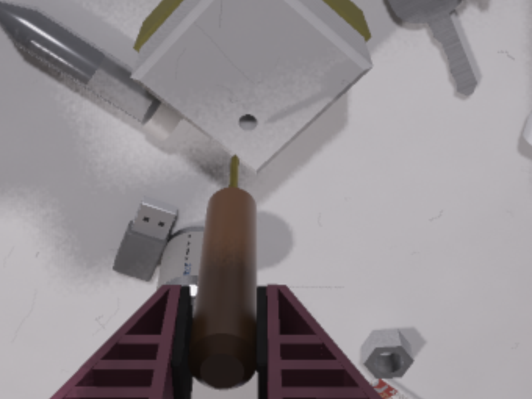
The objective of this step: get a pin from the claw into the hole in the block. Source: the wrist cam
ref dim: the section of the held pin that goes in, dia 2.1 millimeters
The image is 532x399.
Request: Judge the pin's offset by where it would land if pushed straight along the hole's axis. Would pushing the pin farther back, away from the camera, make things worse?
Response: Yes
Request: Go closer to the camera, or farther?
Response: Closer.
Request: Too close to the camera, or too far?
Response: Too far.
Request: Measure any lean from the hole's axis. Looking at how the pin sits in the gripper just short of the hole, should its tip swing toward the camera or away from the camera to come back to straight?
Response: Its tip should swing 7° toward the camera.
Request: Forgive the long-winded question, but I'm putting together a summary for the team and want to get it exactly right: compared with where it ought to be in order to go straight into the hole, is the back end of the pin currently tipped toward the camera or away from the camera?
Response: Toward
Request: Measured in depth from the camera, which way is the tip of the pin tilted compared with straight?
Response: Away from the camera
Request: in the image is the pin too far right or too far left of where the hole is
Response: too far left
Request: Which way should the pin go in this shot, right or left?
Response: It should go right.
